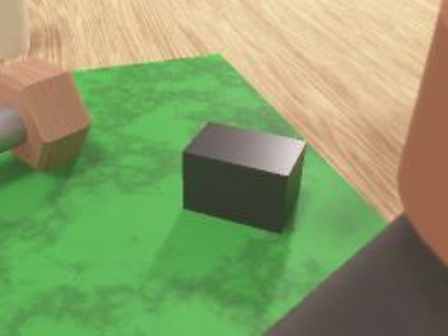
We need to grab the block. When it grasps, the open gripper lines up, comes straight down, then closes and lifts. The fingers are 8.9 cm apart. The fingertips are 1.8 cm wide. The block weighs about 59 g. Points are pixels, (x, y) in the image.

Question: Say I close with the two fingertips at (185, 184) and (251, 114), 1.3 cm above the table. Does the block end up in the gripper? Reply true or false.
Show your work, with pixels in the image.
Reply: Way in: a finger hits the block at (200, 151).
Answer: false
